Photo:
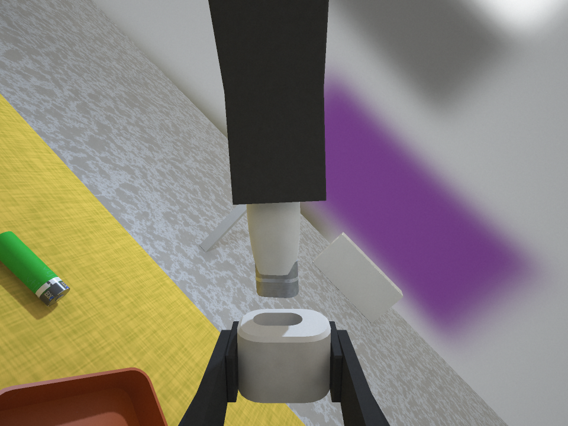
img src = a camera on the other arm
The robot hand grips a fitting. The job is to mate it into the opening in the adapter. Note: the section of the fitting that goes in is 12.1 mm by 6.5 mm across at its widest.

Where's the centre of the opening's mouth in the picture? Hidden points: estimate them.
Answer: [277, 318]

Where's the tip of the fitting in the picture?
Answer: [277, 293]

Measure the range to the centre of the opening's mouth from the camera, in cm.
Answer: 10.3 cm

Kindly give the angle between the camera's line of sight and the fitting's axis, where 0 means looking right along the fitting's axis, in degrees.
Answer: 70

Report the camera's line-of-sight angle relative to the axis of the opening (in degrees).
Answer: 65

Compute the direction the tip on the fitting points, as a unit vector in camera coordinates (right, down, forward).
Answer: [0.05, 0.99, 0.13]

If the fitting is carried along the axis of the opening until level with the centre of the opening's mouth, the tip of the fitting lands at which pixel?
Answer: [277, 313]

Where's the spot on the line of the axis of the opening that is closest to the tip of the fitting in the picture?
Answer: [277, 297]

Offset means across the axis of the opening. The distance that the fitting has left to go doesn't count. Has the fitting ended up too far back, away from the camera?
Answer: Yes

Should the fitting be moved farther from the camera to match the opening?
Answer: No

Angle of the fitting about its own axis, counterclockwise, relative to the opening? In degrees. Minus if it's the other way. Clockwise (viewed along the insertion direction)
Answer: -15

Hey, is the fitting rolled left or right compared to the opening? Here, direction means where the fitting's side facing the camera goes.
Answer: Left

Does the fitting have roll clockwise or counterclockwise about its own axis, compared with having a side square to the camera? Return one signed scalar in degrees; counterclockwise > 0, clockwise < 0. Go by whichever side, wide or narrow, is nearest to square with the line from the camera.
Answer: -17

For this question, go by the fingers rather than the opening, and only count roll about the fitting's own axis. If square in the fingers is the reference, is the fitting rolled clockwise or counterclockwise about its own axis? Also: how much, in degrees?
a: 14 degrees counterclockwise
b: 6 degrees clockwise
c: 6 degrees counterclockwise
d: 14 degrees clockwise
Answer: d

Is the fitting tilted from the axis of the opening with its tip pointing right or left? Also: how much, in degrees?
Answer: 3 degrees right

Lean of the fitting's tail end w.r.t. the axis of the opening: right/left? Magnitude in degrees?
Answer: 3 degrees left
